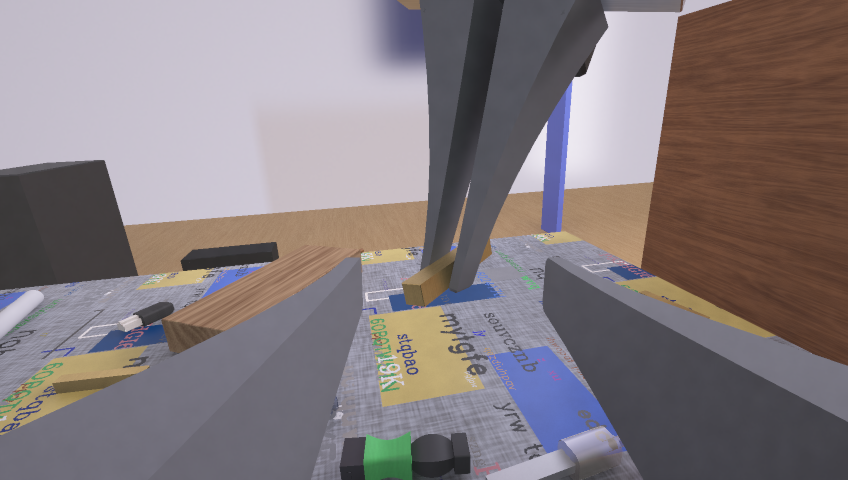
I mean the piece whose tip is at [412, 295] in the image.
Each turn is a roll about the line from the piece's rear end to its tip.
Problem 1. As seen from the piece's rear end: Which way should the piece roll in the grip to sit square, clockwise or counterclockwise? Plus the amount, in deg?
counterclockwise, 18.7°
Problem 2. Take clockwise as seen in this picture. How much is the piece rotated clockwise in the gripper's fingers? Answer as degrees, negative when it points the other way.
-18.7
